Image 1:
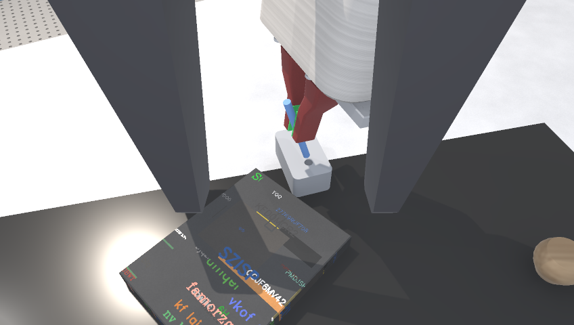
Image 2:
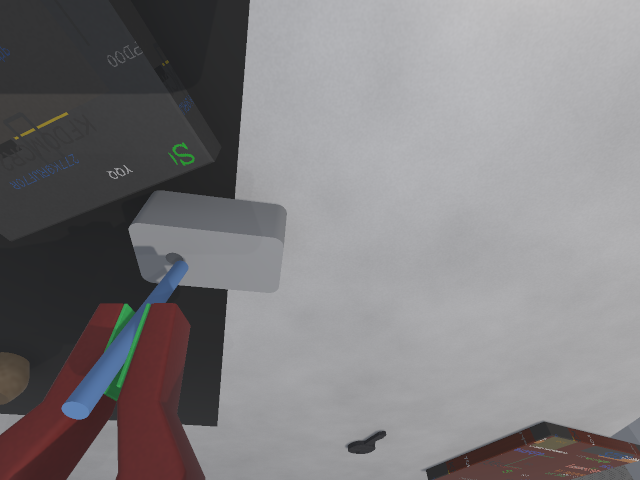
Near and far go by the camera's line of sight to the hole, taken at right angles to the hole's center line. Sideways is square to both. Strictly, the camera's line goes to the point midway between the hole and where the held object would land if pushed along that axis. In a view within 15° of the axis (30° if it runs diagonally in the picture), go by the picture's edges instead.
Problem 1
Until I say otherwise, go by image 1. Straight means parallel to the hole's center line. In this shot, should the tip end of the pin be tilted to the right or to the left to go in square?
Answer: It should be tilted to the left.
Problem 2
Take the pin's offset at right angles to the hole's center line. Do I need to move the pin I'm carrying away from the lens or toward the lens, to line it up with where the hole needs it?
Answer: I need to move it toward the lens.
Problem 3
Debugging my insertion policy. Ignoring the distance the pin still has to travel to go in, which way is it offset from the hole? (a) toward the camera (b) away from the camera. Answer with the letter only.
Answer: b
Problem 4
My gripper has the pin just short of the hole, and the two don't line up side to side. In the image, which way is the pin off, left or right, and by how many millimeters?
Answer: Left, 1.4 mm
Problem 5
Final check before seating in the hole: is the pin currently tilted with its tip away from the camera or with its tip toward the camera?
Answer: It is tilted with its tip 8° away from the camera.
